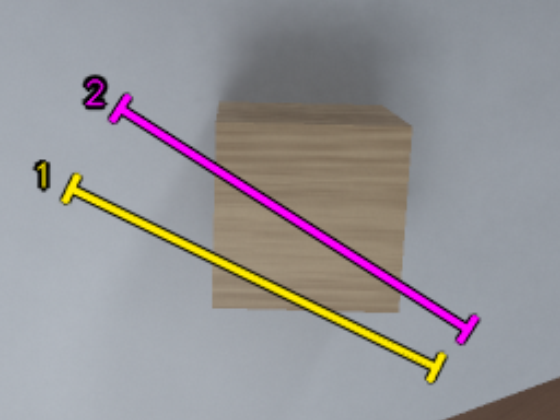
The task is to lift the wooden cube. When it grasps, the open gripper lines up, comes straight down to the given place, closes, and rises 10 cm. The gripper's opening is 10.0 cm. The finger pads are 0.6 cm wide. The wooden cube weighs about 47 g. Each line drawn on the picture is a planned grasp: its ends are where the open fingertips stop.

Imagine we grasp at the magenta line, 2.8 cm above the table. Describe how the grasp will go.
It's held firmly, and lifts cleanly.
